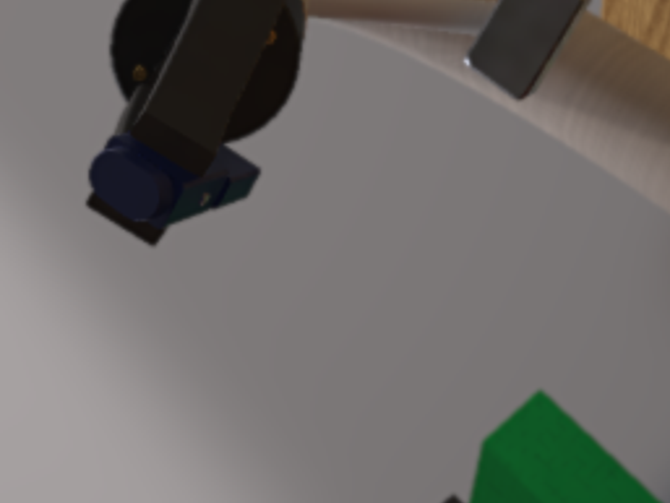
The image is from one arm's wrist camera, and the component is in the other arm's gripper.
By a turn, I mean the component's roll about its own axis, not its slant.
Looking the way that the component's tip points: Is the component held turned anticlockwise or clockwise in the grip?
clockwise
